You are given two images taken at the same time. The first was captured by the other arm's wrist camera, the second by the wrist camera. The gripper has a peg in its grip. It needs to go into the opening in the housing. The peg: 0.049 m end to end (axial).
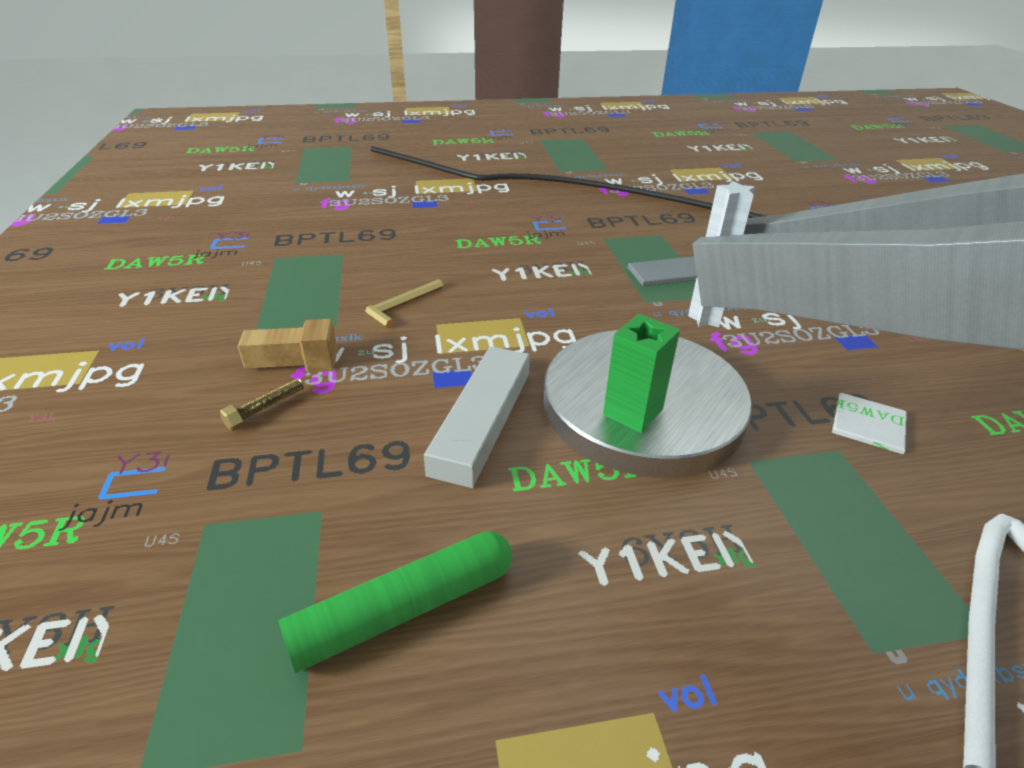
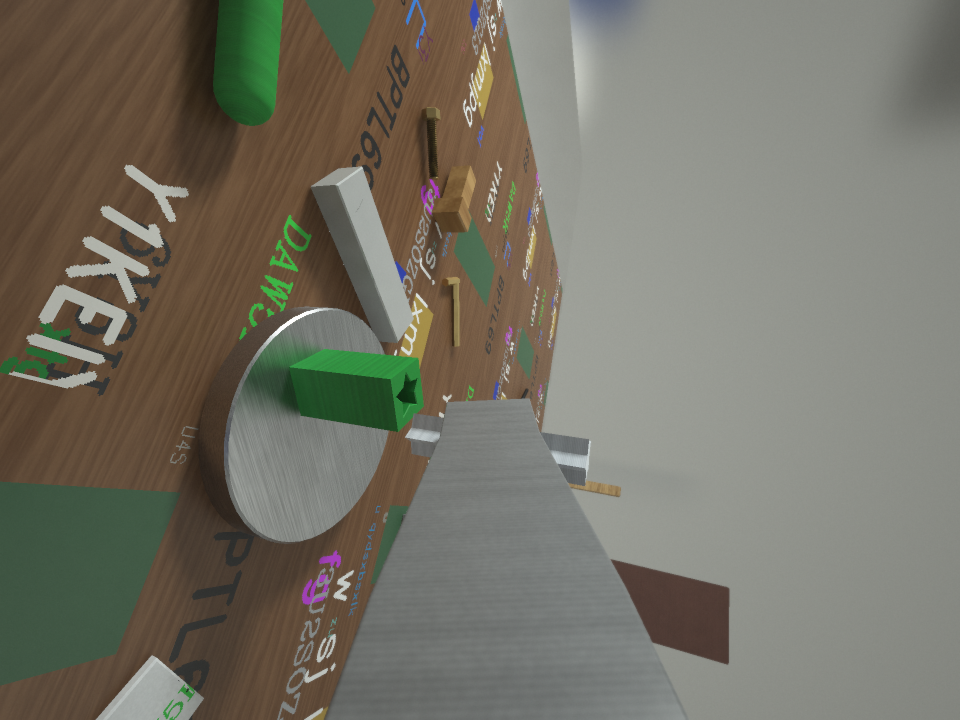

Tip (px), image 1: [705, 319]
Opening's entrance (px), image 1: [647, 331]
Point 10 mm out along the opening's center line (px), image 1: [651, 309]
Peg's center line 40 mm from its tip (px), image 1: [731, 214]
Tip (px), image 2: [415, 432]
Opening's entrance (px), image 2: [408, 393]
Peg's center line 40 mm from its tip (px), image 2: [553, 454]
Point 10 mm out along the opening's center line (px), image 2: [434, 397]
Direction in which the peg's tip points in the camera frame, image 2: [-0.94, -0.09, 0.34]
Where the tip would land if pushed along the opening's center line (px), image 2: [373, 425]
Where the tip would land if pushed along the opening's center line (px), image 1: [697, 351]

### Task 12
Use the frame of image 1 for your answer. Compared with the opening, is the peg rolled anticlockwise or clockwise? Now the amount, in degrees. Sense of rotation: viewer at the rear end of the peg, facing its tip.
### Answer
0.0°

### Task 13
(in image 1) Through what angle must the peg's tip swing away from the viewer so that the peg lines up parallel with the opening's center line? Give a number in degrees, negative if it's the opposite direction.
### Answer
0.0

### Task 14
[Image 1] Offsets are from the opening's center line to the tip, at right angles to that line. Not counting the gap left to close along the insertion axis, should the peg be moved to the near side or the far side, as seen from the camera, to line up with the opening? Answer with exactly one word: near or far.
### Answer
far
